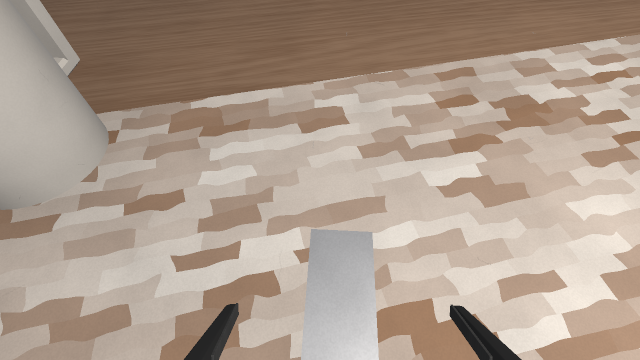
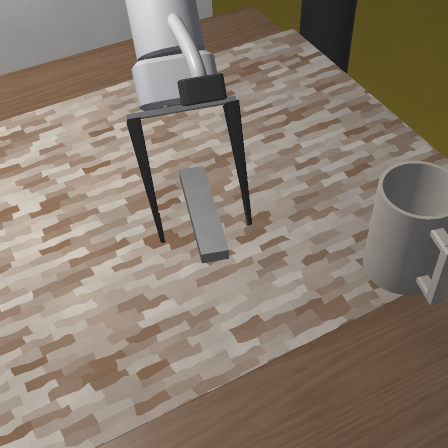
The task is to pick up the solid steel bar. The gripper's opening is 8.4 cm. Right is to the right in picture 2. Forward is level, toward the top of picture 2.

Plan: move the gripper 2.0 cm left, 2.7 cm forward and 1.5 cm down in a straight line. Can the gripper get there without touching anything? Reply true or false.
false
